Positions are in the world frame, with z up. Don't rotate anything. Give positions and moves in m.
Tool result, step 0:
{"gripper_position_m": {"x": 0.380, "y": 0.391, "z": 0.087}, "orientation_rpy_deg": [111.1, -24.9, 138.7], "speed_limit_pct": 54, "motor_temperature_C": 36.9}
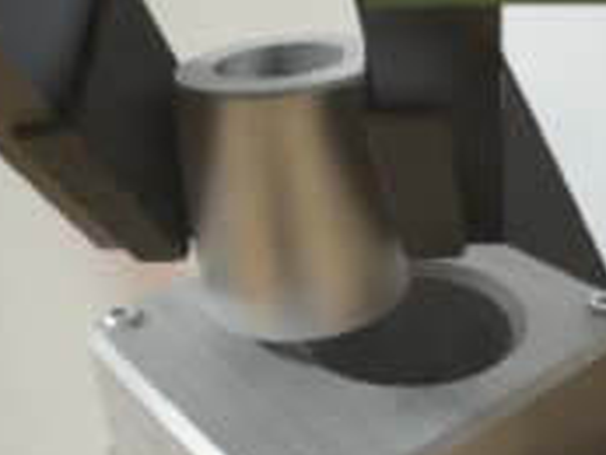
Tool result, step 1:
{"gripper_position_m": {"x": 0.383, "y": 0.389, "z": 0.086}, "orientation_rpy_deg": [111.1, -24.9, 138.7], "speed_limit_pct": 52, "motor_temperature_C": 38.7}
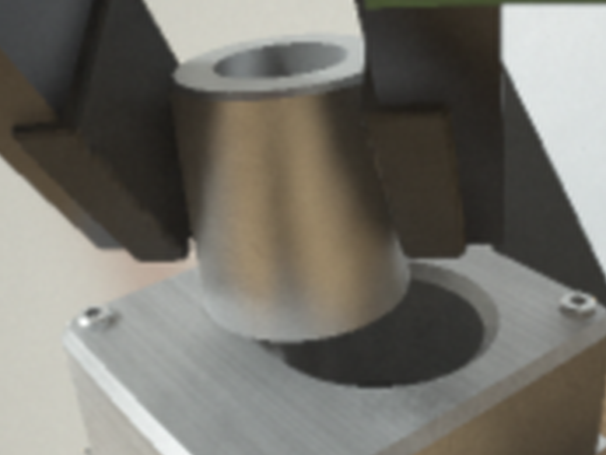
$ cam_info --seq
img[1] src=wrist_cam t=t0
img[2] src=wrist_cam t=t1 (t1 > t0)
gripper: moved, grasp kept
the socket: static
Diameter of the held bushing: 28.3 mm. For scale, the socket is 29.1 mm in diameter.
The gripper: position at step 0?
{"x": 0.380, "y": 0.391, "z": 0.087}

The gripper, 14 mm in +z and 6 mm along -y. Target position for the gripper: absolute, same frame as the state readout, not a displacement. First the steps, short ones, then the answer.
Now at {"x": 0.383, "y": 0.389, "z": 0.086}
Move by {"x": 0.000, "y": -0.006, "z": 0.014}
x: 0.383 + 0.000 = 0.383
y: 0.389 - 0.006 = 0.383
z: 0.086 + 0.014 = 0.100
So: {"x": 0.383, "y": 0.383, "z": 0.100}
